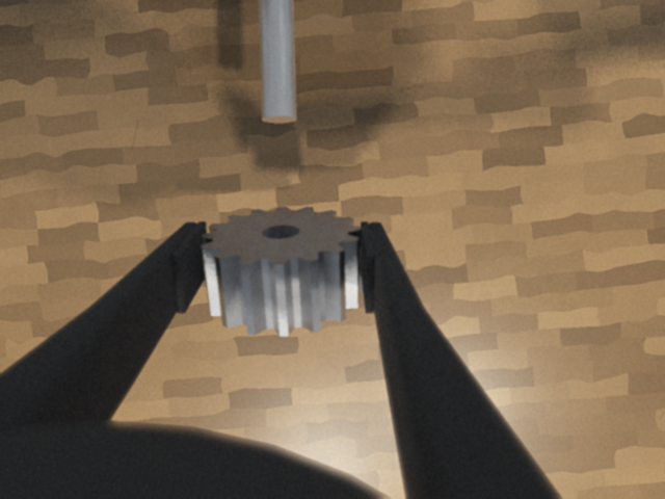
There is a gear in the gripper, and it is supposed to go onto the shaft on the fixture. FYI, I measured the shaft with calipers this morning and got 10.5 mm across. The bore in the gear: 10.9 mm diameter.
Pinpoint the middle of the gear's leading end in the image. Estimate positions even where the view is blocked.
(281, 231)

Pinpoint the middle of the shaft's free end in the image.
(279, 119)

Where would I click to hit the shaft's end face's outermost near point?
(279, 115)

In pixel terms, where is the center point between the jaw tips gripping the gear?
(284, 246)

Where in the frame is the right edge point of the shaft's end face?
(296, 119)

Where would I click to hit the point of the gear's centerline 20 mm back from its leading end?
(285, 293)

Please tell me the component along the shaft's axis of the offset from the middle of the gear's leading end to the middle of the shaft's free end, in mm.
33.9 mm

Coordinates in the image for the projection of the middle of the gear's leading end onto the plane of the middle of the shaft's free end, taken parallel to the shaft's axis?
(277, 113)

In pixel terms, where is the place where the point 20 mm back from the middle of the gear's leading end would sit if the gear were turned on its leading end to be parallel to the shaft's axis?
(282, 301)

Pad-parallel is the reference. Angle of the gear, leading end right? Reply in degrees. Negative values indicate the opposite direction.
-2

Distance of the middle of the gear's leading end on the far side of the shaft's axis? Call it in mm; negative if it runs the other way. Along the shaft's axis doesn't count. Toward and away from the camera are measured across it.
-8.5

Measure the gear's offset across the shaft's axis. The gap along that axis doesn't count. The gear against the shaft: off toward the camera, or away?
toward the camera

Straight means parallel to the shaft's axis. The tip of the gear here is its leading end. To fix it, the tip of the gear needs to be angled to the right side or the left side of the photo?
It needs to be angled to the right side.

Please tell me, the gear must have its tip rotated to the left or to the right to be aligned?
To the right.

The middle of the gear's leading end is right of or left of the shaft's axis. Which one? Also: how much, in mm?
left, 0.4 mm

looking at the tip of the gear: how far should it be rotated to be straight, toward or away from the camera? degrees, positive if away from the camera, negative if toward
+21°

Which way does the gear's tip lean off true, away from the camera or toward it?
Toward
